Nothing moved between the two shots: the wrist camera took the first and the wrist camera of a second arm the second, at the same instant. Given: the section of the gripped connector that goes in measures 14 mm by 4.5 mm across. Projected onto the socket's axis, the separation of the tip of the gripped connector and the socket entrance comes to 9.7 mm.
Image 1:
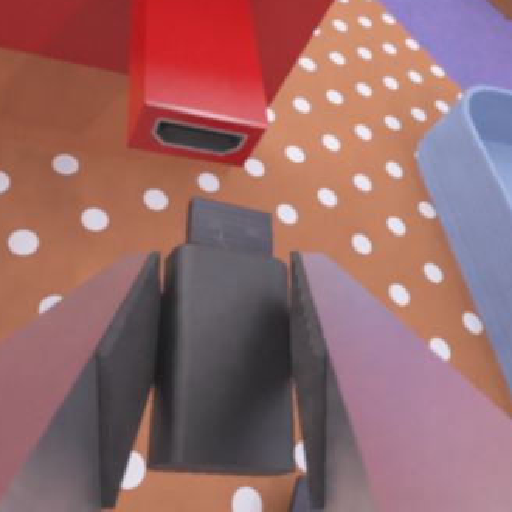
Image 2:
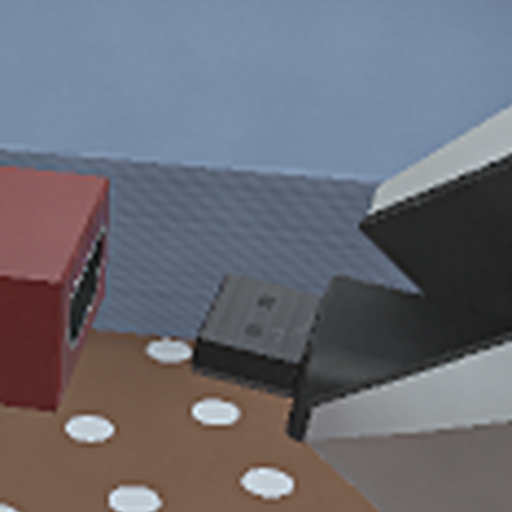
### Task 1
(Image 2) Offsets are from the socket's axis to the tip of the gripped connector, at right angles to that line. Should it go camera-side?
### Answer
Yes.

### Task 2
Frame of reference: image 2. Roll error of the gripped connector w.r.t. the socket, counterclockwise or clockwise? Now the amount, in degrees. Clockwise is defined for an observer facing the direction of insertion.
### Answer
clockwise, 2°

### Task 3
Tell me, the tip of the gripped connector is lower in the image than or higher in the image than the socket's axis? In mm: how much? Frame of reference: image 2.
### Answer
lower, 1.7 mm

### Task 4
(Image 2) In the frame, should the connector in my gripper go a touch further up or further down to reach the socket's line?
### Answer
up

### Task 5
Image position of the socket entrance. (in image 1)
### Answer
(198, 138)

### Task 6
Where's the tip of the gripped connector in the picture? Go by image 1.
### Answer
(228, 210)

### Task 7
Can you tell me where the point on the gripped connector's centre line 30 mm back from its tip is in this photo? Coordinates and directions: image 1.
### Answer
(223, 406)

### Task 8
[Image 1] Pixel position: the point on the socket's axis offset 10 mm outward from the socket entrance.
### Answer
(201, 187)

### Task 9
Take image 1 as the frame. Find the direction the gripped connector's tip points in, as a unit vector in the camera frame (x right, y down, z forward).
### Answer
[0.00, -0.81, 0.59]

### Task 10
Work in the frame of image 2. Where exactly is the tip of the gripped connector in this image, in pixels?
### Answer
(206, 326)

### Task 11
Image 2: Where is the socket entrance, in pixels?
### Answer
(86, 290)

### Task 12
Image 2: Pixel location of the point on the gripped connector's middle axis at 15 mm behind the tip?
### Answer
(378, 370)

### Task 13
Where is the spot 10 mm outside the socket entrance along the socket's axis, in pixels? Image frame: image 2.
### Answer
(205, 305)

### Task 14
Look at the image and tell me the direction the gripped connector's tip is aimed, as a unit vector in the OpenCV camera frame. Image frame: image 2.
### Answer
[-0.94, -0.26, 0.23]

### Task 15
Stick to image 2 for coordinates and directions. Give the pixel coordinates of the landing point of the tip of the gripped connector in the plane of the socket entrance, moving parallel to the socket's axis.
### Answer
(97, 312)

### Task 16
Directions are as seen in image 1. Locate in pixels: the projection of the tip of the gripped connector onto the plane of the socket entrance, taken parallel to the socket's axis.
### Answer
(223, 164)

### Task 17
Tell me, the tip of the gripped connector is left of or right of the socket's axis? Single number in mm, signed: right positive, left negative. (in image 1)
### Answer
4.0

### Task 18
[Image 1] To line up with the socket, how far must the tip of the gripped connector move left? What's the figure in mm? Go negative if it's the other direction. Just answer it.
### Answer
4.0

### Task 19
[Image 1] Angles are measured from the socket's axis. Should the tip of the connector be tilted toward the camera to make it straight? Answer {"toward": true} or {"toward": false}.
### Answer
{"toward": false}

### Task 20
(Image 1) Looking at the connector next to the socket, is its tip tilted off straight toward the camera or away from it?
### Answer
Its tip is tilted off toward the camera.
